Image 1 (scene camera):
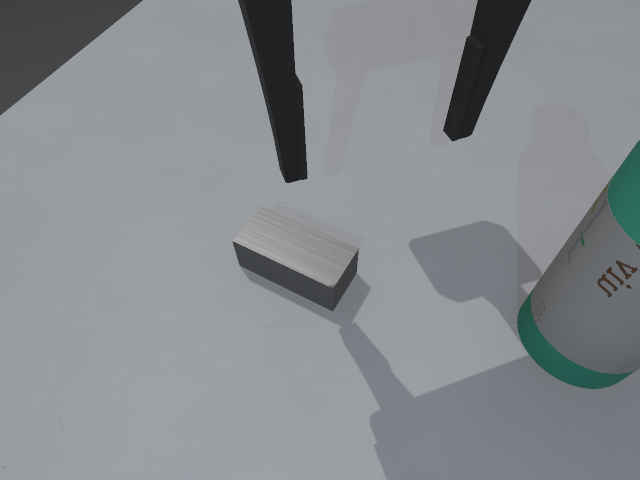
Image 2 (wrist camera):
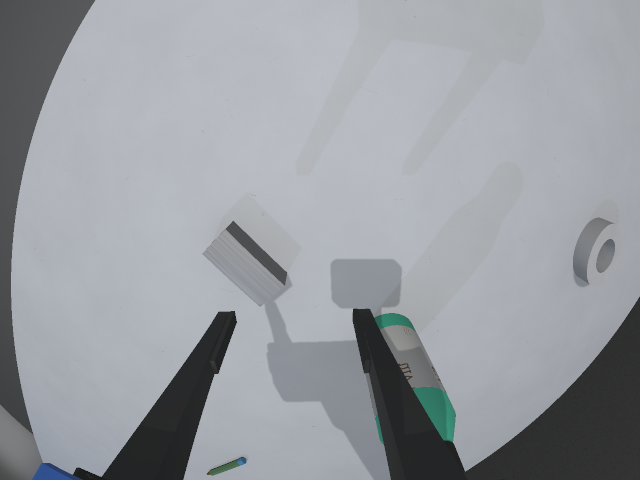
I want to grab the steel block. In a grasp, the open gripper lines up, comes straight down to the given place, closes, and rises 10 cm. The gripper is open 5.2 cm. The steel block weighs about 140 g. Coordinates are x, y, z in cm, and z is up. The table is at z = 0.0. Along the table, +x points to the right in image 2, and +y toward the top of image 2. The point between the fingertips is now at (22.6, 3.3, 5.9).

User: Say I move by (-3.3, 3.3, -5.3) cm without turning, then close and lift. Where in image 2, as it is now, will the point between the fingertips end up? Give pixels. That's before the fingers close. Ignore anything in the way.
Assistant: (239, 213)

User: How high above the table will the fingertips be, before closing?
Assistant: 0.6 cm

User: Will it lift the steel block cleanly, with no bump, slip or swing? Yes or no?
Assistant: No
